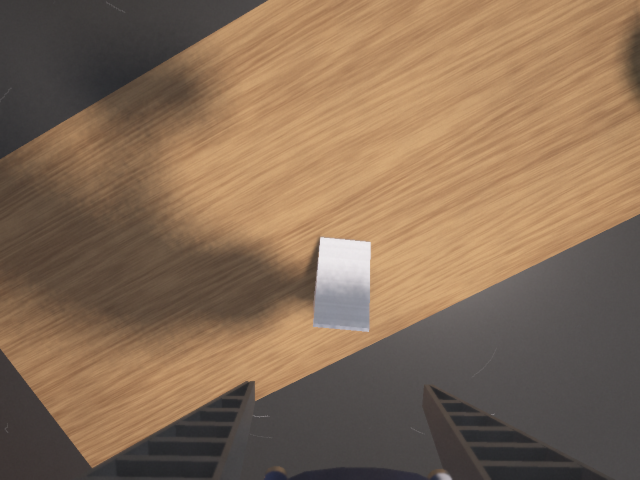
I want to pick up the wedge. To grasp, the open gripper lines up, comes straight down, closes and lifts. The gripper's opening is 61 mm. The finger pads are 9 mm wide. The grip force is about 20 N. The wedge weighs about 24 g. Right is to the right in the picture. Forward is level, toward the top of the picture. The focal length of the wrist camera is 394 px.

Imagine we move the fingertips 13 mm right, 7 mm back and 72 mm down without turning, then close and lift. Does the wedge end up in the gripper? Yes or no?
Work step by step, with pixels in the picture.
Open fingertips: [300, 325] and [411, 327]
Their height above the table: 33 mm
Way in: clear.
The fingers overlap it by 4 mm from their tips.
Width at the pads: 29 mm
Once gripped, the pads press on it head-on.
Weight: about 24 g
Center of mass: [341, 287], 14 mm horizontally from the middle of where it's gripped
The pads can hold that.
Answer: Yes
